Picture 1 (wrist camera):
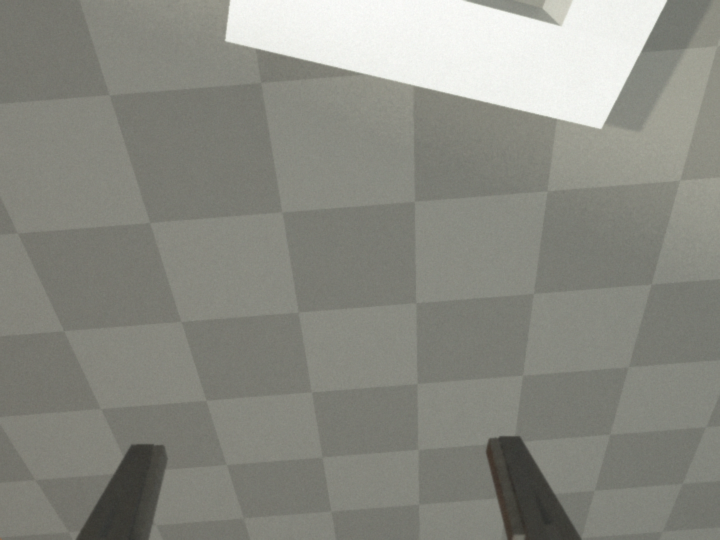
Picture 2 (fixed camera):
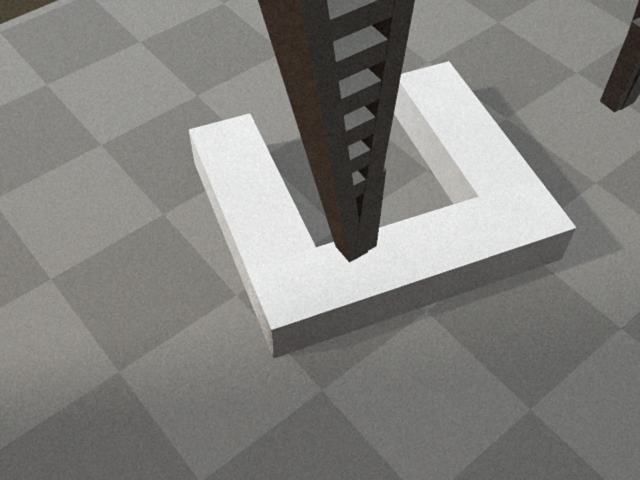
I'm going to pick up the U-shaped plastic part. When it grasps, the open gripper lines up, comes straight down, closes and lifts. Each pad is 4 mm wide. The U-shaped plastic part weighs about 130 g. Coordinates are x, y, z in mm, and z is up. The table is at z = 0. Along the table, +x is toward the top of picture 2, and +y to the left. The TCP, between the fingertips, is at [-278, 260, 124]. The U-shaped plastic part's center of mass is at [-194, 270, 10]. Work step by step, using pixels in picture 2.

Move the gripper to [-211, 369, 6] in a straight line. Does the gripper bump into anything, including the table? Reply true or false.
Path of the gripper's tip: [497, 168] to [123, 246]
Height above the table: 124 mm to 6 mm
After 154 mm, a finger hits the U-shaped plastic part at [226, 198].
Answer: true
